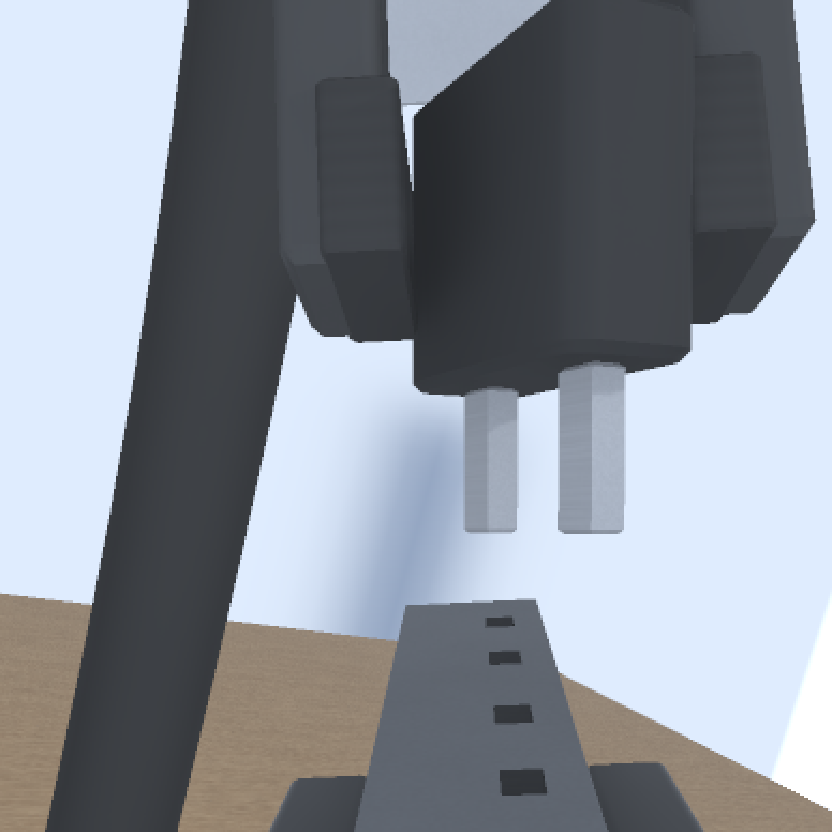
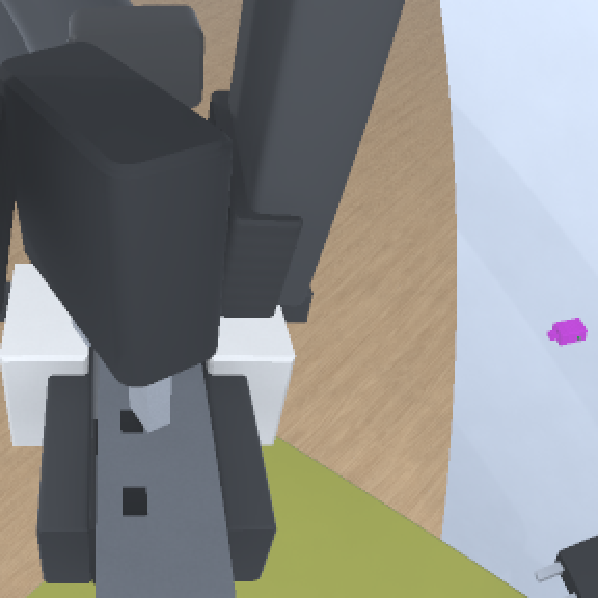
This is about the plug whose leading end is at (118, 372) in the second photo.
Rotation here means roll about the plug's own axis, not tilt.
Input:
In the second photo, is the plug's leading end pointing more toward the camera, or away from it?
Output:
Away
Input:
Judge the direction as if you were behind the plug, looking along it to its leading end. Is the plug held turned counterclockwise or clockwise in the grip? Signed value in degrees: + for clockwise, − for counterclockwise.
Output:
-27
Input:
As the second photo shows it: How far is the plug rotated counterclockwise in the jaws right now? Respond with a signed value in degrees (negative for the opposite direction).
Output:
27
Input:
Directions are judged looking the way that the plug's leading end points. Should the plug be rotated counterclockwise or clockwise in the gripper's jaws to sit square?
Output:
Clockwise
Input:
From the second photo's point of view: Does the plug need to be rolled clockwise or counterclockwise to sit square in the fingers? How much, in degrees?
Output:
27° clockwise
